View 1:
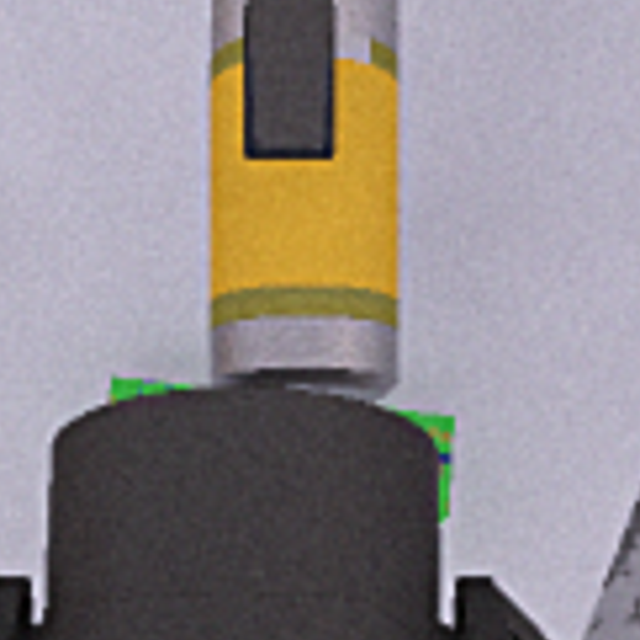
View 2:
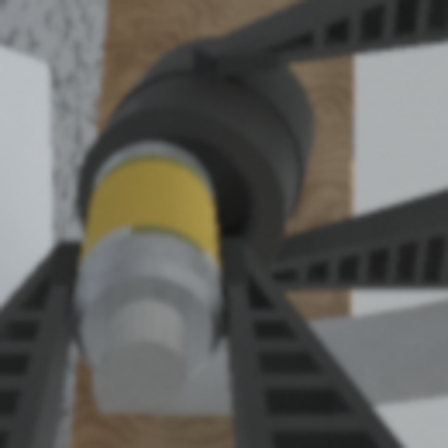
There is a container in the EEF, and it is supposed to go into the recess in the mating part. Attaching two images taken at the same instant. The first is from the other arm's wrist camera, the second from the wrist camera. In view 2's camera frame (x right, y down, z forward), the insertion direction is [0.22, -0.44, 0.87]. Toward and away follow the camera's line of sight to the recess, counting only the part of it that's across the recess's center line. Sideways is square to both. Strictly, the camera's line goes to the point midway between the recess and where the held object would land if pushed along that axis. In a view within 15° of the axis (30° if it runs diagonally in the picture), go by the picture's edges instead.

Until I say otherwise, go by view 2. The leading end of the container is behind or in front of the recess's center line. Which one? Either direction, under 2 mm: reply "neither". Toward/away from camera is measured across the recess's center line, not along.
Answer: in front
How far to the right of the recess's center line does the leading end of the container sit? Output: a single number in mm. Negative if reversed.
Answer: -6.9
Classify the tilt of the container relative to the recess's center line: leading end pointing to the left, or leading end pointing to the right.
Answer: left
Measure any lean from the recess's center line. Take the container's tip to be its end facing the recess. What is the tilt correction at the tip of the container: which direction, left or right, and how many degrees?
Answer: Right, 12°
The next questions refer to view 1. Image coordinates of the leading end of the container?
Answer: [304, 396]
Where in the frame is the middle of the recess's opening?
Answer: [245, 455]
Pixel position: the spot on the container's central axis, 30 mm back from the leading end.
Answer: [304, 178]
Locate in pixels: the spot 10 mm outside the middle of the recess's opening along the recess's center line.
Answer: [245, 384]
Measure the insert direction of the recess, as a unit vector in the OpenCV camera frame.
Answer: [0.00, 0.97, -0.24]
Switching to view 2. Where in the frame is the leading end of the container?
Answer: [152, 194]
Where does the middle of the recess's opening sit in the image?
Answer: [178, 210]
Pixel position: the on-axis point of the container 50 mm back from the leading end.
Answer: [147, 311]
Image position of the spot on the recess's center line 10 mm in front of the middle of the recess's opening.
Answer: [168, 228]
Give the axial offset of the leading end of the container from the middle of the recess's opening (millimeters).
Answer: 9.7 mm
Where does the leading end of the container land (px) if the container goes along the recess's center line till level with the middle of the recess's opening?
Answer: [162, 177]
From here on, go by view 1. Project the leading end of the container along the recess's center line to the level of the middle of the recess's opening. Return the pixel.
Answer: [304, 464]
